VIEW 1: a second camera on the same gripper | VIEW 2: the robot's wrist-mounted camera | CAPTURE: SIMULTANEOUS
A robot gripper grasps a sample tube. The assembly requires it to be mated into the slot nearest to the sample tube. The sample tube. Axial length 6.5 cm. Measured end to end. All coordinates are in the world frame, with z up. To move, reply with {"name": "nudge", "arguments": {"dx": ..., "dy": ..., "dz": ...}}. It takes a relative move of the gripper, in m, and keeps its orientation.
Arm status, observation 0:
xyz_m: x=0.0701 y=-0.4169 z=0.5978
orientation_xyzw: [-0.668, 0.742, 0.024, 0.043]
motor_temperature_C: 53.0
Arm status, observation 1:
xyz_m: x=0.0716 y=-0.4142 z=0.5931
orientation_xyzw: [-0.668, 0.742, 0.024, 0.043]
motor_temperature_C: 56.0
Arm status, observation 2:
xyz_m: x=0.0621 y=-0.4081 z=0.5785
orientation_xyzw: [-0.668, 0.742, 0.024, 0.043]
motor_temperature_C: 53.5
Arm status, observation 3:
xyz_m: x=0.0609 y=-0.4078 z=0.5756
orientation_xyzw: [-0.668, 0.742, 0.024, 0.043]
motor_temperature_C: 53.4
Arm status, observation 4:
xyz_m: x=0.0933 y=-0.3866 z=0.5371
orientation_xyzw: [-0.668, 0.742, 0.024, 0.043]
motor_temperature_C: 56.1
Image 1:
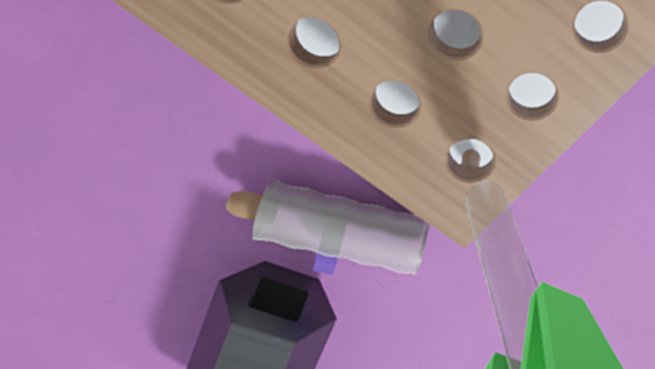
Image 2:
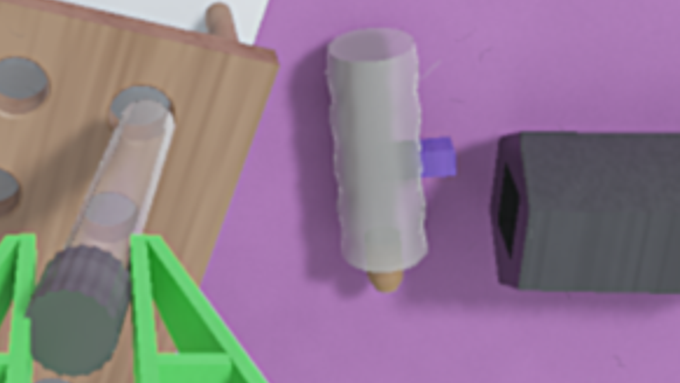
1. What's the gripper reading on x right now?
0.0933 m
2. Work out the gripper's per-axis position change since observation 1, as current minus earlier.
x=0.0217 y=0.0276 z=-0.0560
